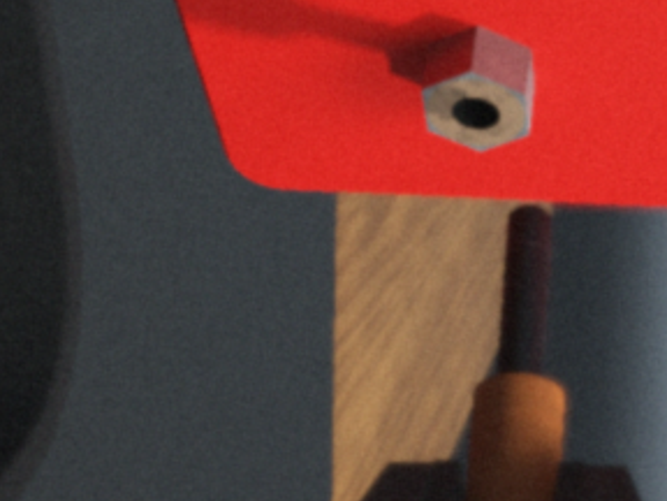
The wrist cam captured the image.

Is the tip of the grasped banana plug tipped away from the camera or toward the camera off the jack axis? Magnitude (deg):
Toward, 3 degrees
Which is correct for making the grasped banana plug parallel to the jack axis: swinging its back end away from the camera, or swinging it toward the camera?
Toward
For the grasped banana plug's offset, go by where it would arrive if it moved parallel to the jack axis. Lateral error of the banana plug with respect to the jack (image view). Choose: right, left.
Right
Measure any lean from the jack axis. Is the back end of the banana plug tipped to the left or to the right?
right
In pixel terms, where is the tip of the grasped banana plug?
(530,212)
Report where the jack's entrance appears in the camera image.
(476,113)
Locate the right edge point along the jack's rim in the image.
(500,116)
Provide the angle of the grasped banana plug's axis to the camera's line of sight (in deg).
56 degrees
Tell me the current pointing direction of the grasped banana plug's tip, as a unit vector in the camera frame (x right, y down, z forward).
[0.02, -0.89, 0.45]
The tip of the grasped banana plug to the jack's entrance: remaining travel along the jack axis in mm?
9.9 mm
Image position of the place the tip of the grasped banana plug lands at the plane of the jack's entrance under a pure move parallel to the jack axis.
(539,125)
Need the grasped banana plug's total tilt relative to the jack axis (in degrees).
4 degrees
